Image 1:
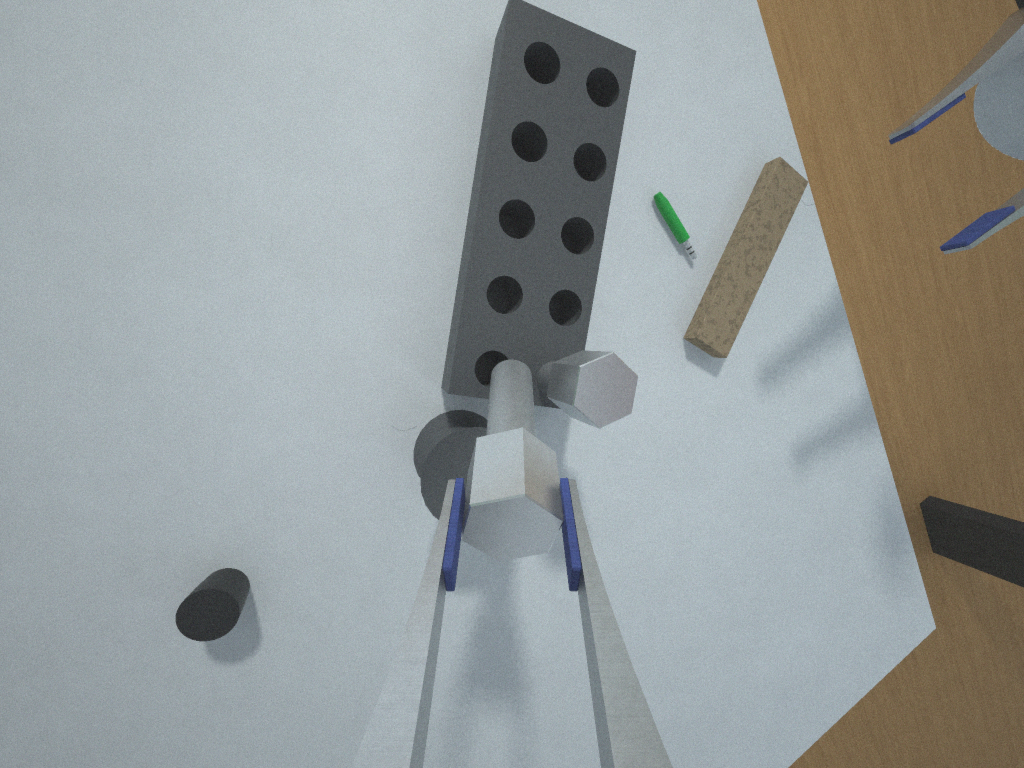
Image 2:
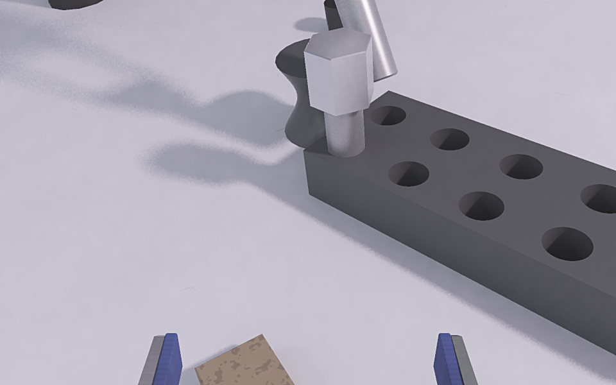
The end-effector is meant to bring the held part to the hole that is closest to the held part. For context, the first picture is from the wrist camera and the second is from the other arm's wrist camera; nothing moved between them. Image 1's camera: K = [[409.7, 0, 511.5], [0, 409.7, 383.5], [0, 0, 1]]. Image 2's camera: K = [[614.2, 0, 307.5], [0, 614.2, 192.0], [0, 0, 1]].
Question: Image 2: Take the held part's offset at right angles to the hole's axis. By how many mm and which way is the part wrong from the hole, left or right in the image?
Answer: 3.1 mm left
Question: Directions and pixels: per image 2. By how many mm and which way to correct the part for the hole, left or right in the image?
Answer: 3.1 mm right
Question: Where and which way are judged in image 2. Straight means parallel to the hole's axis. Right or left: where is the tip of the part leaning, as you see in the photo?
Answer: right
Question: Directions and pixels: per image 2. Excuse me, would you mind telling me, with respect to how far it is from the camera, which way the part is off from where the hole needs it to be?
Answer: Too near the camera
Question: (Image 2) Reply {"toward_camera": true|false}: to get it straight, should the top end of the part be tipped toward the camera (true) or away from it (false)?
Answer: {"toward_camera": true}
